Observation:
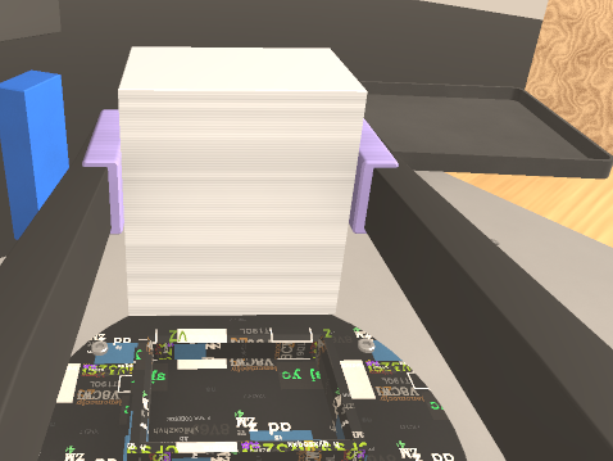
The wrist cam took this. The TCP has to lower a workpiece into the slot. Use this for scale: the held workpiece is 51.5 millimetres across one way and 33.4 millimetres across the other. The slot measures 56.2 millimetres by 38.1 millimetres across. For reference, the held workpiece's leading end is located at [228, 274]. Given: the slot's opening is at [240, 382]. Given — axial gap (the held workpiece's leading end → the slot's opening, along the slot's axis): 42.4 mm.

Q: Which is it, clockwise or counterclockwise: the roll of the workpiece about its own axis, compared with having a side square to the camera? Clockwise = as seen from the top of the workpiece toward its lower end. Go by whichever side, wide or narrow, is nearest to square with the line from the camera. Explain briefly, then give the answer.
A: Across its lower end, its midline runs from [134, 274] to [320, 273]
Square to the camera, that would run from [135, 269] to [322, 279]
So it's rolled about 5° counterclockwise
Answer: Counterclockwise

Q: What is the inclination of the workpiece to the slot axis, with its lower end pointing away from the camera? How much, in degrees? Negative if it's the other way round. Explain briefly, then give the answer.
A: If it were straight, the workpiece would be seen about 53° from end-on
It's seen about 53° from end-on
Its top leans 53 - 53 = 0°
Answer: 0

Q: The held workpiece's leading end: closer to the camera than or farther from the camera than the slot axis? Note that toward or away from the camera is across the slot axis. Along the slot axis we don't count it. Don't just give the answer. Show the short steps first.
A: Lower end at [228, 274], slot at [240, 382]
Gap along the axis ≈ 42.4 mm
Pushed straight in, it lands at [223, 387]
Its miss has a component of 6.6 px closer to the camera
Scale that way ≈ 2.55 px/mm
Offset = 6.6 / 2.55 = 2.6 mm
Answer: Closer
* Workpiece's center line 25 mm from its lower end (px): [231, 194]
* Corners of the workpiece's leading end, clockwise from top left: [138, 240], [309, 240], [335, 314], [128, 316]
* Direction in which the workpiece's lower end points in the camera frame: [-0.02, 0.91, 0.42]
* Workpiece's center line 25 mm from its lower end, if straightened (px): [231, 194]
